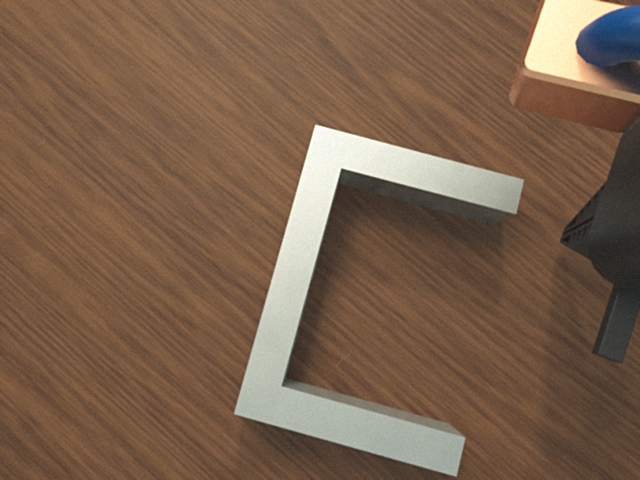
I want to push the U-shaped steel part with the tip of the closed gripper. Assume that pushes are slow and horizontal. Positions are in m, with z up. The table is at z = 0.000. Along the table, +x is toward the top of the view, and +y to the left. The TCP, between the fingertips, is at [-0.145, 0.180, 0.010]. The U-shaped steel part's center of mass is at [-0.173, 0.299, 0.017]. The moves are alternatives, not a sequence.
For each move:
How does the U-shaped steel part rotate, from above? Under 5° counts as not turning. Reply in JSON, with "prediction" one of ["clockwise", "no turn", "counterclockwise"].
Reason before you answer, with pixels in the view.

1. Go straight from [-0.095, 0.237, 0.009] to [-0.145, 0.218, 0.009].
Center of mass: [350, 286]
Path: [459, 149] to [497, 237]
Looking along the push, its line passes 0.086 m left of the center of mass.
Pushing on the left turns it clockwise.
Answer: {"prediction": "clockwise"}

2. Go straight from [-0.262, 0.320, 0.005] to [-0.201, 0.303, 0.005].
Center of mass: [350, 286]
Path: [310, 458] to [341, 339]
Looking along the push, its line passes 0.003 m right of the center of mass.
That leaves almost no lever to turn it.
Answer: {"prediction": "no turn"}

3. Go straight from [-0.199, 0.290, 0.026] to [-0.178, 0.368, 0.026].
Center of mass: [350, 286]
Path: [369, 338] to [215, 296]
Looking along the push, its line passes 0.023 m left of the center of mass.
Pushing on the left turns it clockwise.
Answer: {"prediction": "clockwise"}

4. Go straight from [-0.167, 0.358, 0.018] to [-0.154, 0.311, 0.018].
Center of mass: [350, 286]
Path: [237, 275] to [327, 250]
Looking along the push, its line passes 0.022 m left of the center of mass.
Pushing on the left turns it clockwise.
Answer: {"prediction": "clockwise"}

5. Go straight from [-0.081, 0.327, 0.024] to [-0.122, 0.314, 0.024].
Center of mass: [350, 286]
Path: [297, 115] to [321, 190]
The line of the push goes through the center of mass.
The fingertip meets that side 57° from head-on, so it slides along it, and the force ends up left of the center of mass.
That turns it clockwise.
Answer: {"prediction": "clockwise"}
